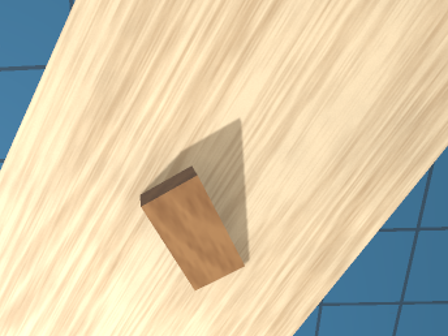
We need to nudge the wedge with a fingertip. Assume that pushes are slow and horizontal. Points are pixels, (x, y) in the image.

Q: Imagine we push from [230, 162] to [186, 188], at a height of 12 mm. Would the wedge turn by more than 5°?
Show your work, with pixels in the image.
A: In the image, it goes mostly left.
The center of mass is at [187, 222].
The push's line passes above the center of mass.
Pushing left, above the center of mass, turns it counterclockwise.
Answer: Yes.
